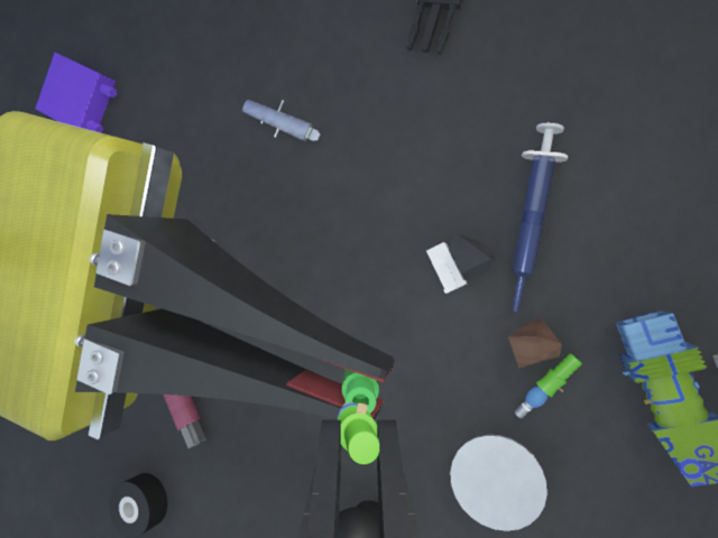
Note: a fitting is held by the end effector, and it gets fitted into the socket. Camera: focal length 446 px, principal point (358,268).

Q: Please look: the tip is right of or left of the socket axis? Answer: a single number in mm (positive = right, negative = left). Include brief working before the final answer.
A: Tip at (349,409), socket at (360,402)
Gap along the axis ≈ 3.3 mm
Pushed straight in, it lands at (349,405)
Its miss has a component of 11.0 px left
Scale that way ≈ 2.97 px/mm
Offset = 11.0 / 2.97 = 3.7 mm
Final answer: -3.7

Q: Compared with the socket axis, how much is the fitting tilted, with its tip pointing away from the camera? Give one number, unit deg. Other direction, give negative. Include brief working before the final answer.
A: Tip at (349,409)
30 mm back along its center line: (358,433)
If it were straight, that would be at (346,462)
The difference has a component of 26.9 px toward the camera
At about 3.53 px/mm, that's 26.9 / 3.53 = 7.6 mm
Its tail end leans asin(7.6 / 30) = 15° that way, so its tip points away from the camera
Final answer: 15

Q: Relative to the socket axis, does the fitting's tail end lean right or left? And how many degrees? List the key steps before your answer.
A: Tip at (349,409)
30 mm back along its center line: (358,433)
If it were straight, that would be at (346,462)
The difference has a component of 11.0 px right
At about 3.8 px/mm, that's 11.0 / 3.8 = 2.9 mm
Its tail end leans asin(2.9 / 30) = 6° that way, so its tip points left
Final answer: Right, 6°

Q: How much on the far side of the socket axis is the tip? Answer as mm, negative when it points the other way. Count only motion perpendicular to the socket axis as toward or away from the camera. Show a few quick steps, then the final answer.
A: Tip at (349,409), socket at (360,402)
Gap along the axis ≈ 3.3 mm
Pushed straight in, it lands at (349,405)
Its miss has a component of 3.5 px away from the camera
Scale that way ≈ 2.8 px/mm
Offset = 3.5 / 2.8 = 1.2 mm
Final answer: 1.2

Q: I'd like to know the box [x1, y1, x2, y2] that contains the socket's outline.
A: [351, 393, 369, 410]

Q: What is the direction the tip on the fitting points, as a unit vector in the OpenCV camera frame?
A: [-0.10, 0.11, 0.99]

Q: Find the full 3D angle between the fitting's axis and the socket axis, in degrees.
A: 16°
